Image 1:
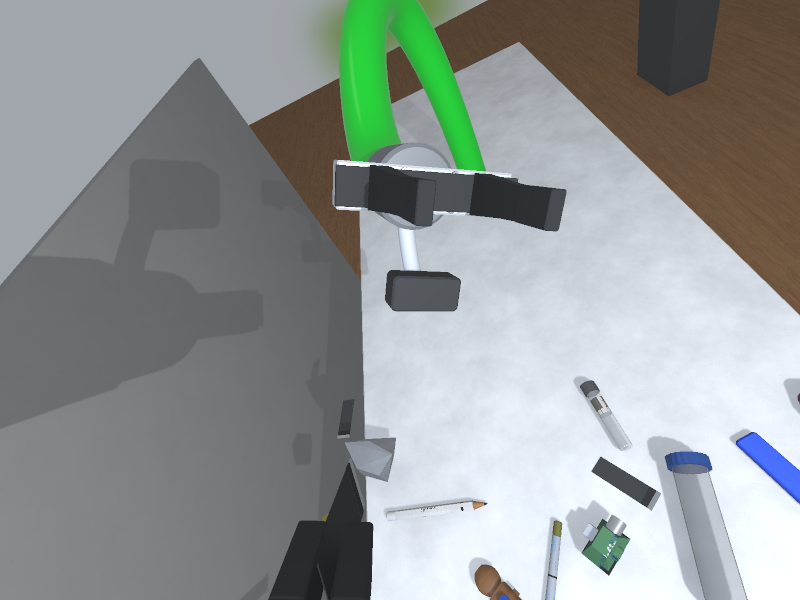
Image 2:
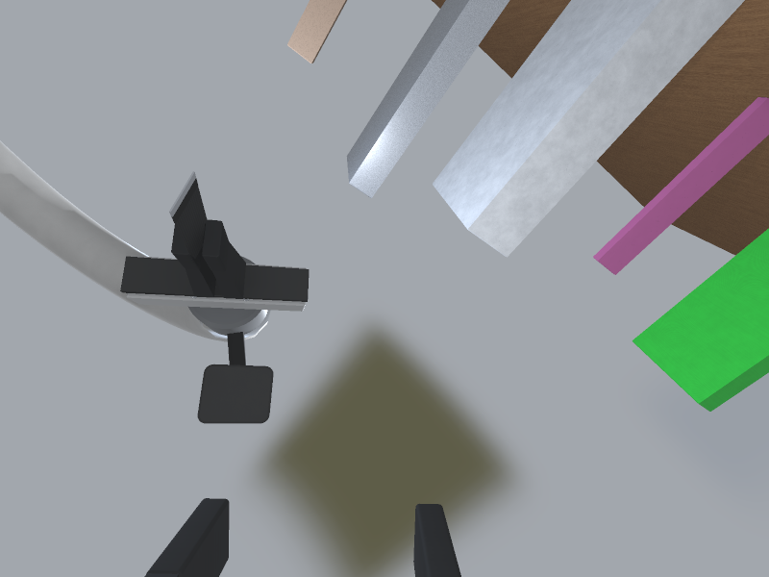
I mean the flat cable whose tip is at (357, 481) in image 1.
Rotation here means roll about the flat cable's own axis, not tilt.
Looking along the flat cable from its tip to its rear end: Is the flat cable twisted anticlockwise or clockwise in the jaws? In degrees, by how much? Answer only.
19° clockwise

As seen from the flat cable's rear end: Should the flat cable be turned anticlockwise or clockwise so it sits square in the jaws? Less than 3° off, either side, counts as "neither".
clockwise

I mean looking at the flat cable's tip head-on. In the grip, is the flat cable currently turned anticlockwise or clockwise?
clockwise

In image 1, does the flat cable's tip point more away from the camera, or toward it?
away

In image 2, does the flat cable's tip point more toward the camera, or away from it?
toward
